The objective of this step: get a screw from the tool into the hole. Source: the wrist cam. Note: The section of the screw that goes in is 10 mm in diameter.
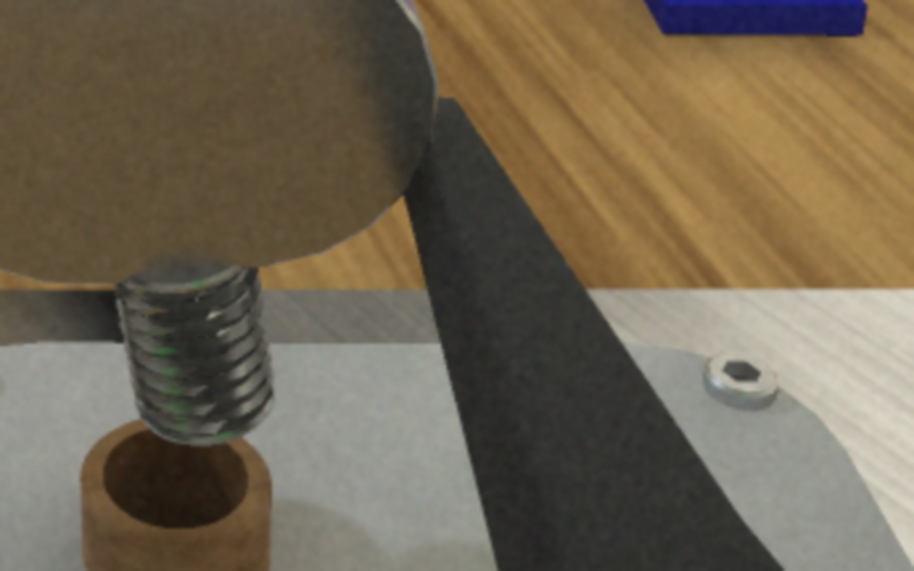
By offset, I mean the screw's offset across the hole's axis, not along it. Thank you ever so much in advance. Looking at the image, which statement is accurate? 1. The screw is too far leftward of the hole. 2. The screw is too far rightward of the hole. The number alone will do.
2

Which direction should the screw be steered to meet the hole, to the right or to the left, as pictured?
It should be steered to the left.

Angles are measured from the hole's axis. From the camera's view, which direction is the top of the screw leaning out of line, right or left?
Left
